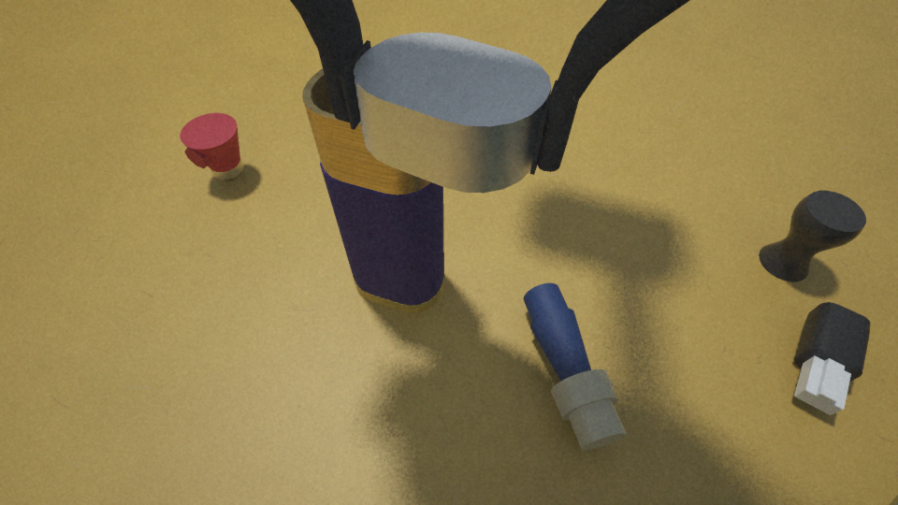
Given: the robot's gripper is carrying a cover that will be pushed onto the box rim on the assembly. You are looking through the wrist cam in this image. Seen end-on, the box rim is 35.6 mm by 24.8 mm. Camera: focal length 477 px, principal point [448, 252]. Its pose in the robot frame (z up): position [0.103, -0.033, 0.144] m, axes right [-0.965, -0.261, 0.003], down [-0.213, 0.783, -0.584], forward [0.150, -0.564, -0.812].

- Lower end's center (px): [450, 140]
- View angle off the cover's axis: 53.1 deg
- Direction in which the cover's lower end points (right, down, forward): [-0.01, 0.64, 0.77]
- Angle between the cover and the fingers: 5.5 deg
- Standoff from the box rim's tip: 3.1 mm
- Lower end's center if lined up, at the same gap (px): [369, 82]
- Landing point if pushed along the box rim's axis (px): [450, 151]
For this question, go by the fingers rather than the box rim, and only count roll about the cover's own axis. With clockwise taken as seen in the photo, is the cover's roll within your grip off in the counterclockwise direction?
No
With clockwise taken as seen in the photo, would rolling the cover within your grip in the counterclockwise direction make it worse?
No
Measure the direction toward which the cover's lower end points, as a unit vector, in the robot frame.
[-0.01, 0.07, -1.00]
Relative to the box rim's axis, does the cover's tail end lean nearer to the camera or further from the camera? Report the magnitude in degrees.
Further, 4.0 deg
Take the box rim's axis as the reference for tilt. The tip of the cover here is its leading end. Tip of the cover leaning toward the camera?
Yes
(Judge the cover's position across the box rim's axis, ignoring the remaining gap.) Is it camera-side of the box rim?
Yes.
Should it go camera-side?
No.
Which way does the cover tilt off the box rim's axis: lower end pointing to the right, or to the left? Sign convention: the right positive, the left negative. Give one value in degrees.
-0.9
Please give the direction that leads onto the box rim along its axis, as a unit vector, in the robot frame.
[0.00, 0.00, -1.00]
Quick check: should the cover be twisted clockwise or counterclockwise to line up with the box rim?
counterclockwise
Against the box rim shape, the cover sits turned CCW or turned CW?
CW
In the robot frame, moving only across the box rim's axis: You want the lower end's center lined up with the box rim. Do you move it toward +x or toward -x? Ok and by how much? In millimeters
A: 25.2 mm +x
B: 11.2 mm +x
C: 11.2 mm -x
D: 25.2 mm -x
A
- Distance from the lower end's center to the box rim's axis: 29.7 mm
